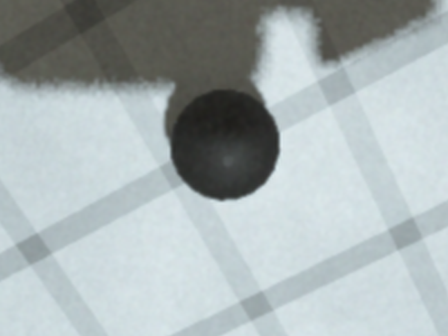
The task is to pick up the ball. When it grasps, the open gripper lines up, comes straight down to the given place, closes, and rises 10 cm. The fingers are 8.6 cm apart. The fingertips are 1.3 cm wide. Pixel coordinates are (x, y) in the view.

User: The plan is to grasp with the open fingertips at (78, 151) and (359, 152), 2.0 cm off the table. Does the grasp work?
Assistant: Yes.
